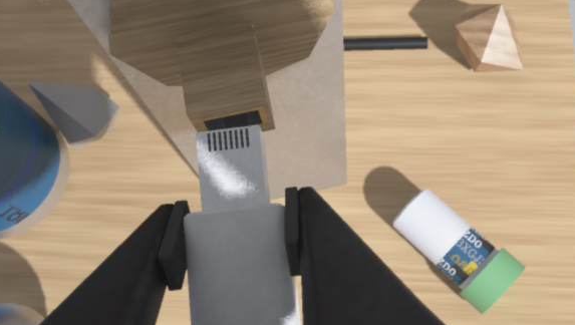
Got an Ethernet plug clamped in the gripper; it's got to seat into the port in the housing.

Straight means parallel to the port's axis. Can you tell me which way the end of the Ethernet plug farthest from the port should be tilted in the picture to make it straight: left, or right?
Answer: Right
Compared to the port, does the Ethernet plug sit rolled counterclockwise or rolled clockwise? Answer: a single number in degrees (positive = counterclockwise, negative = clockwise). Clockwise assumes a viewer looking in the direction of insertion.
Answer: 0
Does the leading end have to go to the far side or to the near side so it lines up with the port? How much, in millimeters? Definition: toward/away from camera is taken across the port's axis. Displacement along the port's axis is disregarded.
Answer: Far side, 16.2 mm
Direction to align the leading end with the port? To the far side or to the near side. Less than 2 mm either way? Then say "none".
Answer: Far side
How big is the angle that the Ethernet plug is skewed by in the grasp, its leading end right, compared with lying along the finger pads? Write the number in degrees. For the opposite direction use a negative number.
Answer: 0
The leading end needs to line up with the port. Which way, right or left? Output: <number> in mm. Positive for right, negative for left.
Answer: 0.9
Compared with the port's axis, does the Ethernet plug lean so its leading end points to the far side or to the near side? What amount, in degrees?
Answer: Near side, 8°
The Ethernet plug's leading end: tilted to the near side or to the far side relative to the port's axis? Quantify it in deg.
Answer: Near side, 8°
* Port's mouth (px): (233, 122)
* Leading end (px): (230, 133)
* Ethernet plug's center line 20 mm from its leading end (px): (239, 239)
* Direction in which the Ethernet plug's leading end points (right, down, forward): [-0.11, -0.97, 0.21]
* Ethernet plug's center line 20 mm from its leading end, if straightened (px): (247, 235)
